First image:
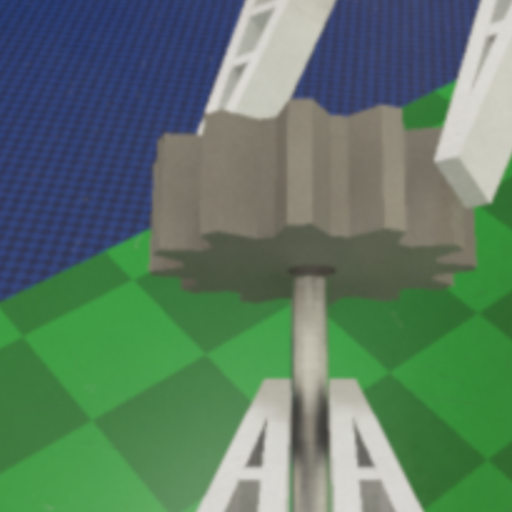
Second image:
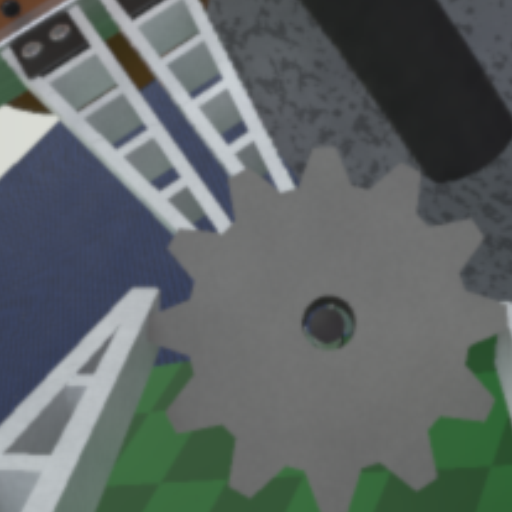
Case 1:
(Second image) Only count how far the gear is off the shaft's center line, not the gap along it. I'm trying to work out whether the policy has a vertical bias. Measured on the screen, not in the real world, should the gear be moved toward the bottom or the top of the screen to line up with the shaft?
Top
